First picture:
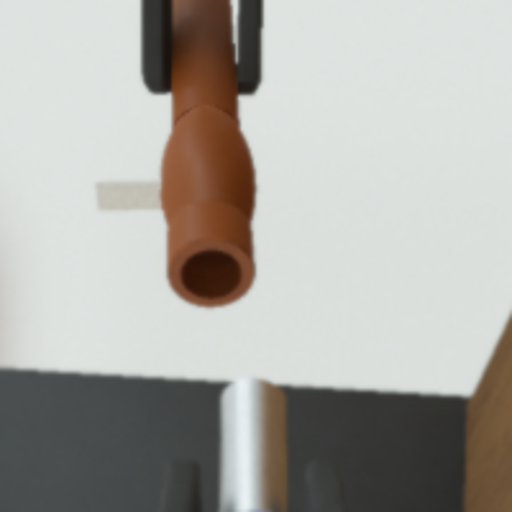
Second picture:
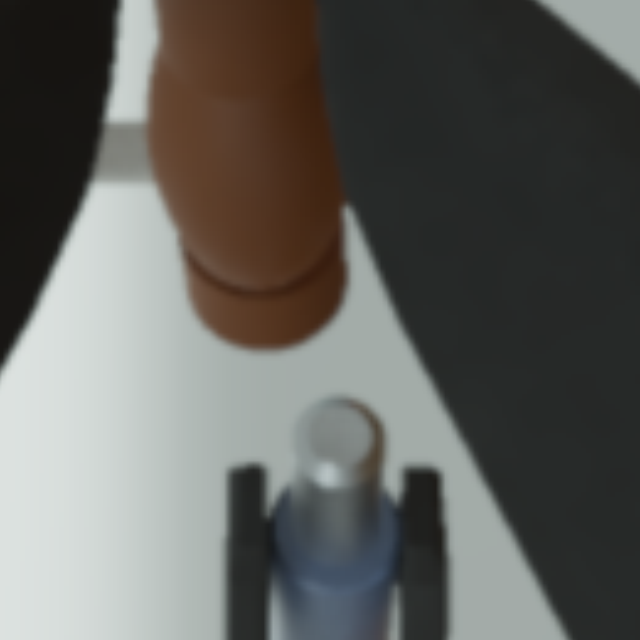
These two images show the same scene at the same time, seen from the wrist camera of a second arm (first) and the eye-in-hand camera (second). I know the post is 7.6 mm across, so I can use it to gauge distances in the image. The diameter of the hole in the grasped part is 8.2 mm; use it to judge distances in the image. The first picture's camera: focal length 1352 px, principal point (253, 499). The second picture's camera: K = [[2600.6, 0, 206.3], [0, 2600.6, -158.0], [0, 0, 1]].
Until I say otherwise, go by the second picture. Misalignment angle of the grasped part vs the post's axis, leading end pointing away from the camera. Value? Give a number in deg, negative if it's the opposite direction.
-4
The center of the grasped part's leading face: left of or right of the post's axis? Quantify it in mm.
left, 6 mm
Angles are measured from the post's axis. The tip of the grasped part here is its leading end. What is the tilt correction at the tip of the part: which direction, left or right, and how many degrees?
Left, 3°
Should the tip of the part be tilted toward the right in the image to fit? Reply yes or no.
no
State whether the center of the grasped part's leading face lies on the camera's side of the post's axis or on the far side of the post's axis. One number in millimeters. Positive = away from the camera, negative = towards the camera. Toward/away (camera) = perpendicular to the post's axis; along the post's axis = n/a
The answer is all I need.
3
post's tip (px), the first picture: (253, 391)
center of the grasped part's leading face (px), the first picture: (211, 274)
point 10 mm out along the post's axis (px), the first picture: (253, 332)
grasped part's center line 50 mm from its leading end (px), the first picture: (203, 74)
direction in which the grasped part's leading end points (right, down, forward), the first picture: [0.04, 0.74, -0.67]
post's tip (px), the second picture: (339, 435)
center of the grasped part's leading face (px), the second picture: (267, 279)
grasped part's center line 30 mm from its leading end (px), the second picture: (242, 53)
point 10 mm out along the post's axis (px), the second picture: (341, 388)
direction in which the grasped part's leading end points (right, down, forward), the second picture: [0.07, 0.61, 0.79]
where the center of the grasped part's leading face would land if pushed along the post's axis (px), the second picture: (269, 399)
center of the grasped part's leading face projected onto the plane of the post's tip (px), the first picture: (207, 408)
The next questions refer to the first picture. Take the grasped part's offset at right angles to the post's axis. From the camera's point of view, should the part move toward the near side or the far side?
Toward the near side.
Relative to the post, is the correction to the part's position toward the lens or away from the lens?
Toward the lens
